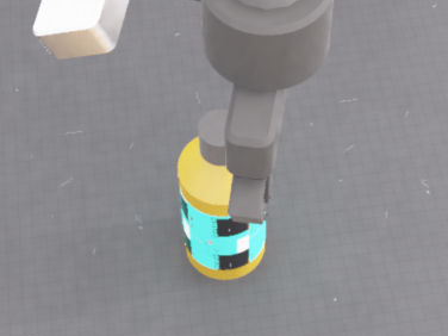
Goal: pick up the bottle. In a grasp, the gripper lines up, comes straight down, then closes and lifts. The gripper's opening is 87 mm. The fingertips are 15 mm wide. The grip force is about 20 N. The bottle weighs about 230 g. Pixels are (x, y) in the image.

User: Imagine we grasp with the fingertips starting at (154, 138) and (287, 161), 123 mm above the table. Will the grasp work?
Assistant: Yes
